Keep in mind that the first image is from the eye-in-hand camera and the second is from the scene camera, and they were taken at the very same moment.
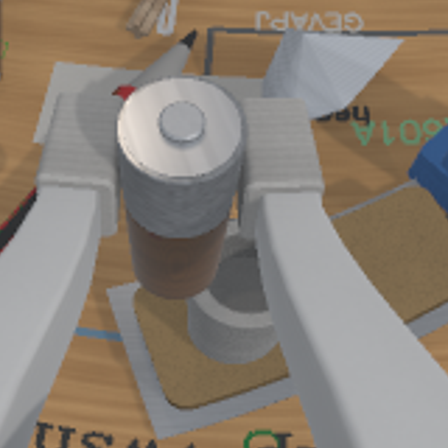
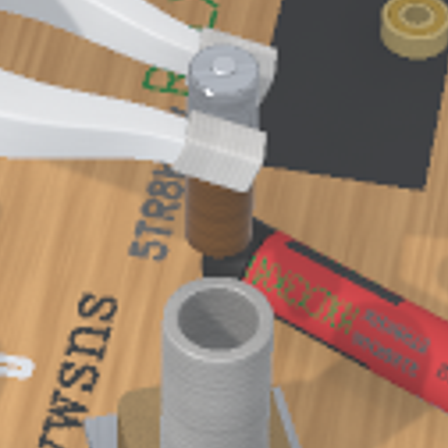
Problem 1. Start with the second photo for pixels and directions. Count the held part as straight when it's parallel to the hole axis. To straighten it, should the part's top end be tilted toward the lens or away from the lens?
Away from the lens, 2 degrees.
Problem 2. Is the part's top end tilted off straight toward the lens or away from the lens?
Toward the lens, 2 degrees.
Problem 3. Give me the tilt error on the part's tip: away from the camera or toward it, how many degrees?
Away from the camera, 2°
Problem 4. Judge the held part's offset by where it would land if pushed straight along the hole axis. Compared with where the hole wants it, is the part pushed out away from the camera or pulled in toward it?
Pushed out
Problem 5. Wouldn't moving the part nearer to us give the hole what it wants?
Yes
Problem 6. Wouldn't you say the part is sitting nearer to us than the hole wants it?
No
